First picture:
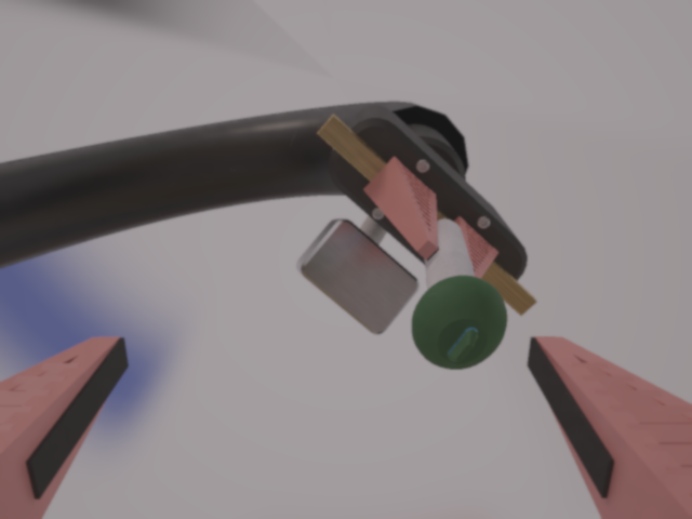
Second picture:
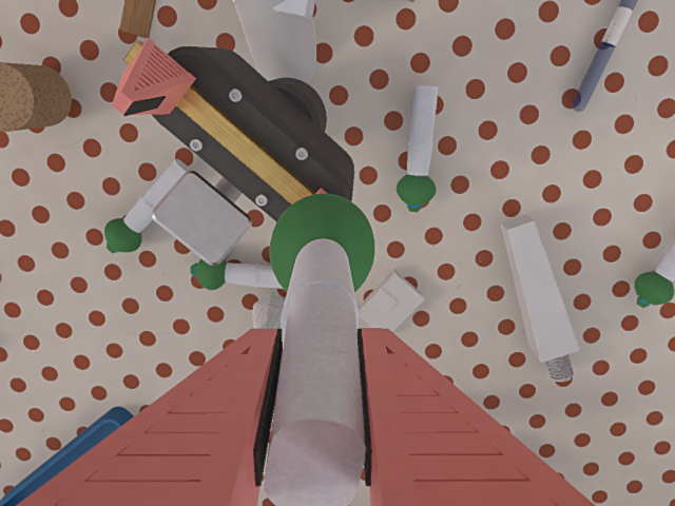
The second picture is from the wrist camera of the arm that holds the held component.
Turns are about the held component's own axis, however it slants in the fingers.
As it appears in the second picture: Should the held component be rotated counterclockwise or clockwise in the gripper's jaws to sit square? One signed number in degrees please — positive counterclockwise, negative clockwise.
10
